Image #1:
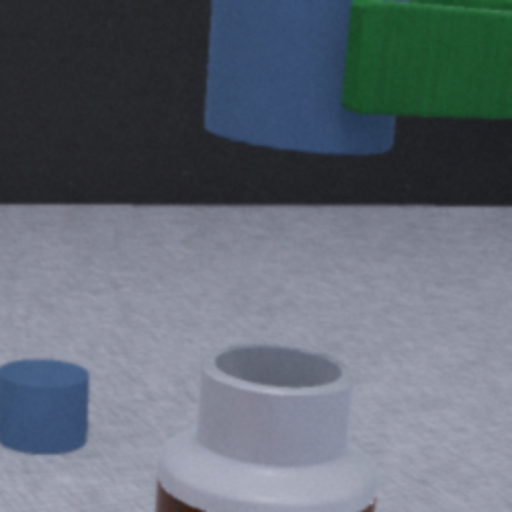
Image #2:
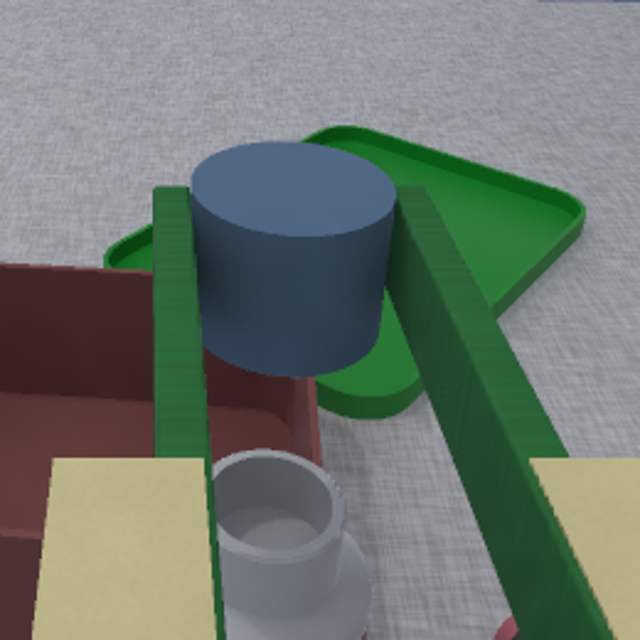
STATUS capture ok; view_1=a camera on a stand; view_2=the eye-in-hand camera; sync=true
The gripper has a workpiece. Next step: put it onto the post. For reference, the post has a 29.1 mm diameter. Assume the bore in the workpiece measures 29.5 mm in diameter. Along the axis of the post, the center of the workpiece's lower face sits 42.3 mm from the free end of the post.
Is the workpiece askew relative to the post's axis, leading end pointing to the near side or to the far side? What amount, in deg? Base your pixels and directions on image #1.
0 degrees

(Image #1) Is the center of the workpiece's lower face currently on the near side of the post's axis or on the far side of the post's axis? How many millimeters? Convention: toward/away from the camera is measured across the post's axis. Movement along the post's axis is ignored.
0 mm

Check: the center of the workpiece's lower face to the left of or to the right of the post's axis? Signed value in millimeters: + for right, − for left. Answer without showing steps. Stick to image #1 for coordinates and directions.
0
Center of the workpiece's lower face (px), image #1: [298, 136]
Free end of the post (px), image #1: [278, 366]
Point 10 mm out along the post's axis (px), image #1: [283, 315]
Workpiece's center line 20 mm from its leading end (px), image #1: [309, 17]
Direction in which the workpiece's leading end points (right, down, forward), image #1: [-0.11, 0.92, 0.38]
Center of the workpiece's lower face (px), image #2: [282, 317]
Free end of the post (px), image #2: [270, 500]
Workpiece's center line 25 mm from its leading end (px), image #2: [291, 190]
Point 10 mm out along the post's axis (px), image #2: [272, 460]
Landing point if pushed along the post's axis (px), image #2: [269, 500]
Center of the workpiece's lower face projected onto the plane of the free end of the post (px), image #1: [278, 366]
